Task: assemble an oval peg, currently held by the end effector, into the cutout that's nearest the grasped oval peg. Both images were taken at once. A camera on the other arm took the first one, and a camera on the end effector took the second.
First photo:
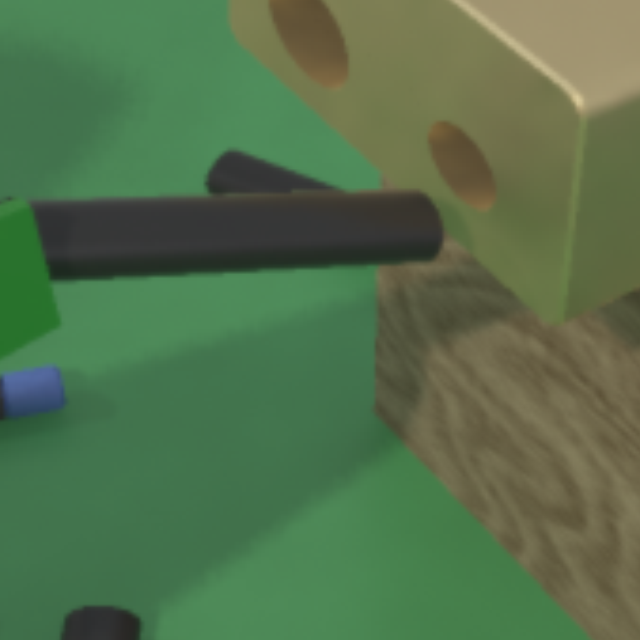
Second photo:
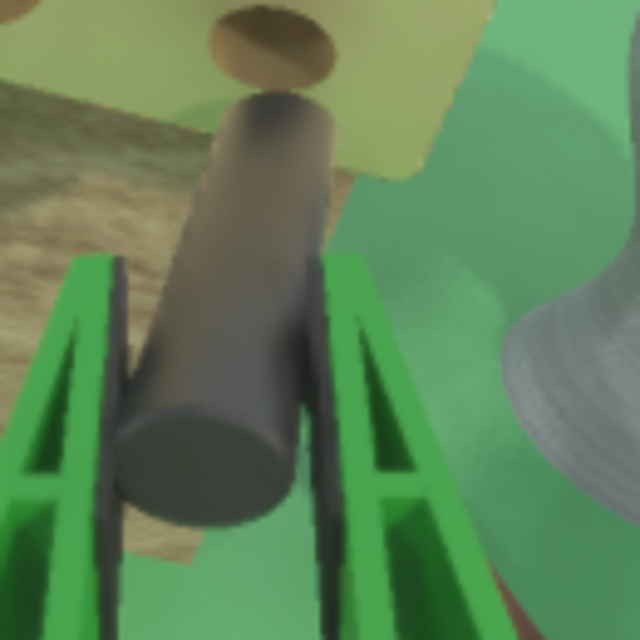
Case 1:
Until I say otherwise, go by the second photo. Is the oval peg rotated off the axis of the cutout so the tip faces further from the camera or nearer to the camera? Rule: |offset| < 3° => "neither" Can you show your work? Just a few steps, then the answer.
Tip at (278, 129)
50 mm back along its center line: (243, 278)
If it were straight, that would be at (295, 405)
The difference has a component of 112.7 px nearer to the camera
At about 7.57 px/mm, that's 112.7 / 7.57 = 14.9 mm
Its tail end leans asin(14.9 / 50) = 17° that way, so its tip points further from the camera
Answer: Further
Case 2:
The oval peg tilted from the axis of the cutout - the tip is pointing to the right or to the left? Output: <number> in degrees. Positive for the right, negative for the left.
+5
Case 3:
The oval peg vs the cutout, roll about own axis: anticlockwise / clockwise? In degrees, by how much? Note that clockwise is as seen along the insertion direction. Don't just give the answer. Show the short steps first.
Across its tip, its midline runs from (226, 127) to (331, 131)
Matched to the cutout, that would run from (228, 112) to (328, 147)
So it's rolled about 18° anticlockwise
Answer: 18° anticlockwise
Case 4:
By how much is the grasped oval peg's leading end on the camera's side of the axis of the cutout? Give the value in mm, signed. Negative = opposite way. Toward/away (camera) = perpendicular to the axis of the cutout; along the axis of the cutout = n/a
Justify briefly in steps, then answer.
The second photo: tip at (278, 129), cutout at (272, 49)
The first photo: tip at (422, 225), cutout at (461, 165)
Let g be the gap along the axis, d the offset away from the second photo's camera, and s the offset to the right in the second photo
s ≈ 0.2 mm
In the second photo it looks 10.3 mm out along the axis: 0.53 g + 0.85 d = 10.3
In the first photo it looks 8.9 mm out along the axis: 0.87 g + 0.2 d - 0.45 s = 8.9
Solving: g = 8.8 mm, d = 6.6 mm
Answer: -6.6
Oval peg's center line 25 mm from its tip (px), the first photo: (269, 231)
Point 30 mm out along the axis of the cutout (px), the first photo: (293, 233)
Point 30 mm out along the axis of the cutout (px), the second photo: (280, 186)
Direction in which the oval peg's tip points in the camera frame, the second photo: [0.10, -0.18, 0.98]
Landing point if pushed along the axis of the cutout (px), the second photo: (276, 91)
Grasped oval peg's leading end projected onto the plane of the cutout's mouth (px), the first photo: (469, 205)
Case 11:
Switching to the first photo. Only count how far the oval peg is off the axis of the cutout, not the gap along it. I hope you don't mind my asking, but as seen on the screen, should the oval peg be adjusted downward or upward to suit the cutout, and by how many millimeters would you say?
Upward, 6.1 mm
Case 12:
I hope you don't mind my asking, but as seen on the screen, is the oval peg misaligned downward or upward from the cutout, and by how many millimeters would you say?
Downward, 6.1 mm
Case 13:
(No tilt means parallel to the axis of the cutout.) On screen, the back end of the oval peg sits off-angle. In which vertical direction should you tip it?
Down
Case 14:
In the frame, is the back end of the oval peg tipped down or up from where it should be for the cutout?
up
